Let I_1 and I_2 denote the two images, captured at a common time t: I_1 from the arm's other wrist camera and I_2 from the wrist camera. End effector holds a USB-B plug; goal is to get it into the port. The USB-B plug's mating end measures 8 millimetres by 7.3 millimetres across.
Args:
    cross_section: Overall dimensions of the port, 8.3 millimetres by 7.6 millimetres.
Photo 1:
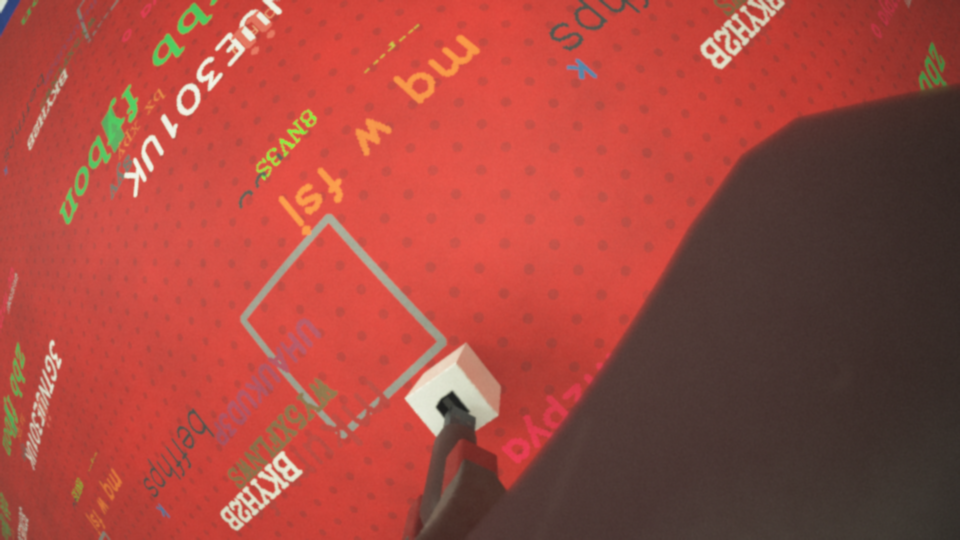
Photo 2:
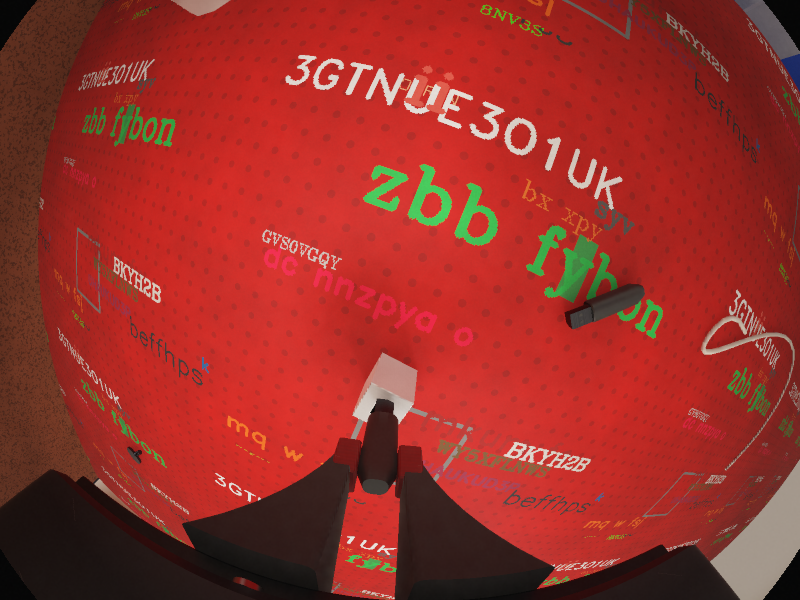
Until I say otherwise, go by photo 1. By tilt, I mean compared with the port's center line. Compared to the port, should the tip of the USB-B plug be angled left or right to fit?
Right.
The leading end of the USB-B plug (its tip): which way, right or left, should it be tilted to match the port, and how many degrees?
Right, 6°
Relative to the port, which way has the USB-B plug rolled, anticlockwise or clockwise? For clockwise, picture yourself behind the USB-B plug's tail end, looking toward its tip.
Anticlockwise
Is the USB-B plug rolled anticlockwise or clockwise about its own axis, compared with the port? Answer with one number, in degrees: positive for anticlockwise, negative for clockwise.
21
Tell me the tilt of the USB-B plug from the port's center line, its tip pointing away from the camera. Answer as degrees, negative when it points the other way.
-6
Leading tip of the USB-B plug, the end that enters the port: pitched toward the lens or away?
Toward the lens
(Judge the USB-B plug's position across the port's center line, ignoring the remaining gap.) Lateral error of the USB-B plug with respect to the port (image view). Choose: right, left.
Right
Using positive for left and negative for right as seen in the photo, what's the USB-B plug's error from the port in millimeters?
-3.2 mm
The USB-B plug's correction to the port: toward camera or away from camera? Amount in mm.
Toward camera, 2.0 mm.
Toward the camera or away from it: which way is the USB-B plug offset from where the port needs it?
Away
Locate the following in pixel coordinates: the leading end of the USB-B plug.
[458, 419]
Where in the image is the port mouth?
[451, 407]
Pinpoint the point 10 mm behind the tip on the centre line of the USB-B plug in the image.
[455, 437]
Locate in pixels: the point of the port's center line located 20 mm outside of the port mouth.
[440, 434]
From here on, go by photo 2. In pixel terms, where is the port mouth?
[381, 410]
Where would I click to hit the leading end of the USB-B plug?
[384, 407]
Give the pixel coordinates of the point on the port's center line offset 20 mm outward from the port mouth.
[373, 440]
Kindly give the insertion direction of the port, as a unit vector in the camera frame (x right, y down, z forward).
[0.10, -0.26, 0.96]
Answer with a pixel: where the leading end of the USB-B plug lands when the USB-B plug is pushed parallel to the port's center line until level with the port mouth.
[385, 404]
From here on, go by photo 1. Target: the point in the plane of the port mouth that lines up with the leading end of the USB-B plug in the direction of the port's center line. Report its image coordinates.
[458, 417]
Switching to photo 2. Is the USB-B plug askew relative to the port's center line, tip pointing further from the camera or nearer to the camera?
Further
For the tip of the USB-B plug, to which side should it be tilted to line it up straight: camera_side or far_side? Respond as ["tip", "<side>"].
["tip", "camera_side"]
